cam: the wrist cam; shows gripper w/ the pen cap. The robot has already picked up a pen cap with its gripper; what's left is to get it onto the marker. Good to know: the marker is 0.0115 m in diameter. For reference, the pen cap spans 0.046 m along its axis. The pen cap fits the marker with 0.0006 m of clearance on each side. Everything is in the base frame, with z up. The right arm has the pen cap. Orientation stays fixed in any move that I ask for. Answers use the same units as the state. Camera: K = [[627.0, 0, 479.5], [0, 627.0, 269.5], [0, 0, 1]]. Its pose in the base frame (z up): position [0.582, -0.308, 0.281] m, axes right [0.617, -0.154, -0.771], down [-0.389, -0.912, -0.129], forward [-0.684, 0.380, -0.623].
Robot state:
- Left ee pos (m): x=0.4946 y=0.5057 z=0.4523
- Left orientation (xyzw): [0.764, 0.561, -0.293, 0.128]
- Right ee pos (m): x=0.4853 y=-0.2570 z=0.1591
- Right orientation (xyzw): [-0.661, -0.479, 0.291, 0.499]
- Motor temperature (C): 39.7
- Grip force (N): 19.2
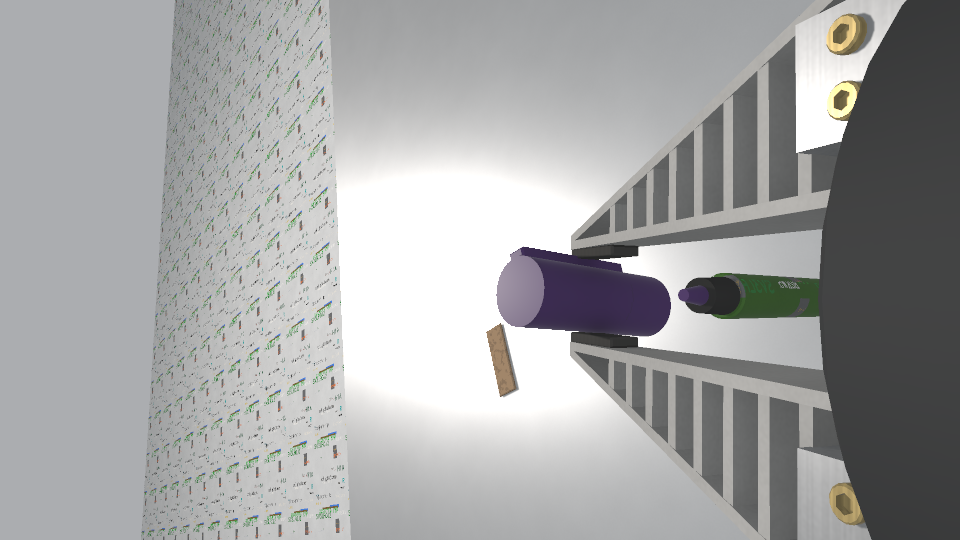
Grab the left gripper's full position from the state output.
x=0.4946 y=0.5057 z=0.4523
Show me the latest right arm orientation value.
[-0.661, -0.479, 0.291, 0.499]
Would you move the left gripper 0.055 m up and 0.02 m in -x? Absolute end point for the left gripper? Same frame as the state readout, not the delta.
x=0.4746 y=0.5057 z=0.5073
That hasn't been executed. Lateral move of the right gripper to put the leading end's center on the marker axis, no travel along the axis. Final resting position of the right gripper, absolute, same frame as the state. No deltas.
x=0.4901 y=-0.2554 z=0.1594
